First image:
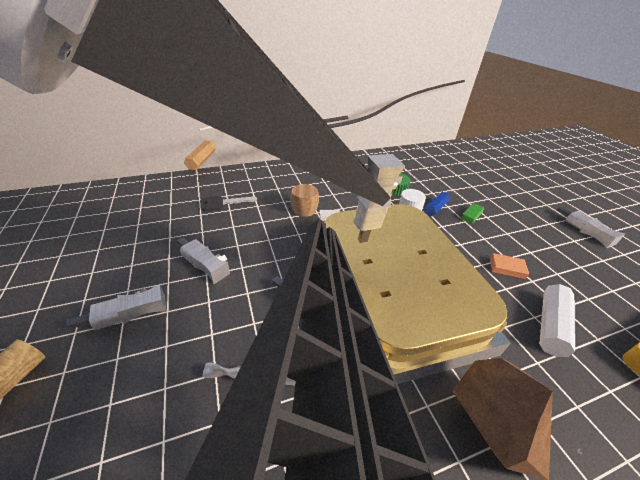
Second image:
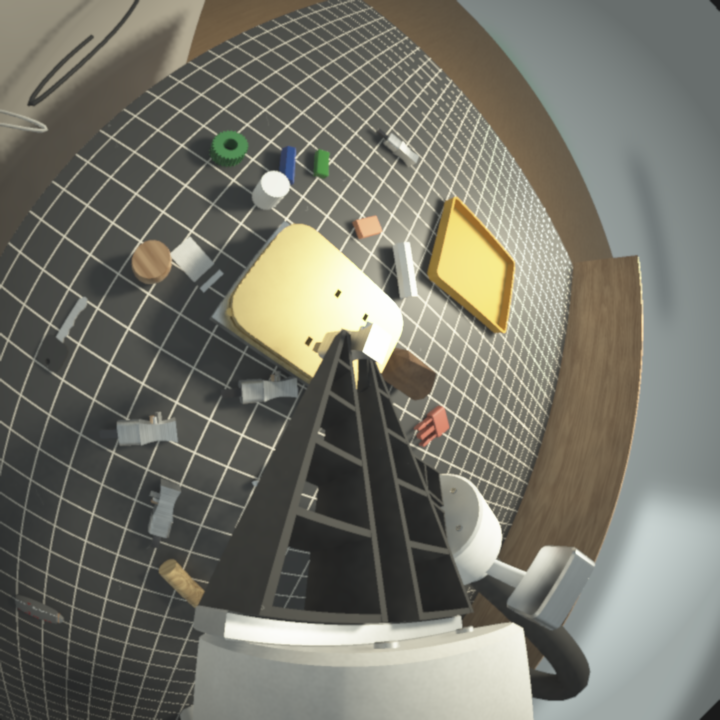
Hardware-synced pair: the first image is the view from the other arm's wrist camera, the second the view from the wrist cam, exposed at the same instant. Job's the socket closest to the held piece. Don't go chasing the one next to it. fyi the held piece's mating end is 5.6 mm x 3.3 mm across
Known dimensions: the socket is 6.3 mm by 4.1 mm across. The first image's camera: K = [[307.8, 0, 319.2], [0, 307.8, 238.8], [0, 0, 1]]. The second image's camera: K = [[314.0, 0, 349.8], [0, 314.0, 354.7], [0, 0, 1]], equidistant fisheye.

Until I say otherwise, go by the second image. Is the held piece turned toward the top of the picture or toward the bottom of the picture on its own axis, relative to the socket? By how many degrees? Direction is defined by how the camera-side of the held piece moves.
Unclear from this view: probably between 2° up and 27° down. I'd look again from closer, or from another side.
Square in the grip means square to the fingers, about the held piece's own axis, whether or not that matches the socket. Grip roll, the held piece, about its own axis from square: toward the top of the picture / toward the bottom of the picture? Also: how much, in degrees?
Hard to tell from this view: probably between 2° down and 31° down. A closer look or another angle would help.
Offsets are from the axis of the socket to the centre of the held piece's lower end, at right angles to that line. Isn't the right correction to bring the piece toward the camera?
No
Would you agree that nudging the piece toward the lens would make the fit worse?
Yes
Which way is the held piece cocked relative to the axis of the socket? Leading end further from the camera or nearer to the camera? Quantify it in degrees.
5° nearer
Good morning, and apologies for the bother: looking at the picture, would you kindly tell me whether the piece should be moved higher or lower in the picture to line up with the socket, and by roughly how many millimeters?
Higher, by 4.1 mm
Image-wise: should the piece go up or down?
Up
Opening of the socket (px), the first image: (367, 261)
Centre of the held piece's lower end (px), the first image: (362, 240)
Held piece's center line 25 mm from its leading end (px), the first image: (372, 208)
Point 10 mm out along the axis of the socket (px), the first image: (369, 250)
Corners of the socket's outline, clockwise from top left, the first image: (362, 260), (370, 258), (373, 263), (364, 264)
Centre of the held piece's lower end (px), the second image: (315, 347)
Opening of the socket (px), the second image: (308, 341)
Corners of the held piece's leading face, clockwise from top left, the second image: (315, 342), (319, 344), (316, 353), (311, 350)
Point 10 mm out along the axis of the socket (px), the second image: (315, 340)
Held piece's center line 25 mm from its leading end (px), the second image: (340, 346)
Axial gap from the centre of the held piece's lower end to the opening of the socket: 18.4 mm
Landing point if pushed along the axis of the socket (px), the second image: (303, 347)
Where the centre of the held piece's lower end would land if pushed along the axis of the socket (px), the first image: (358, 261)
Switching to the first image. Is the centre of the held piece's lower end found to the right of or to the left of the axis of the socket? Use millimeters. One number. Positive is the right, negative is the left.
-5.6
